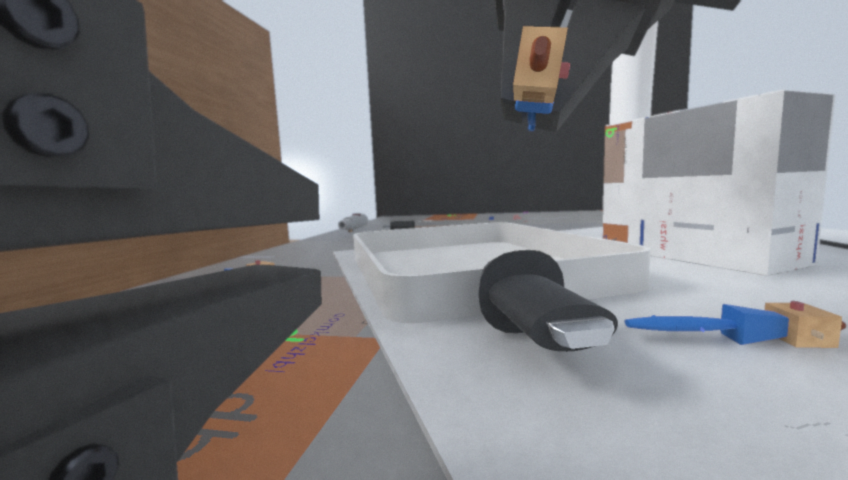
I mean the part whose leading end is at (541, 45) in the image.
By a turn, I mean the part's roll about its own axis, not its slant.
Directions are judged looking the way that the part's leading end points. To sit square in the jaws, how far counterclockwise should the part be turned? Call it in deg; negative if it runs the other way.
10

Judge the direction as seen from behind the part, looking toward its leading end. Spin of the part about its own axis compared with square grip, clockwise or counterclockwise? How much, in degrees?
clockwise, 10°
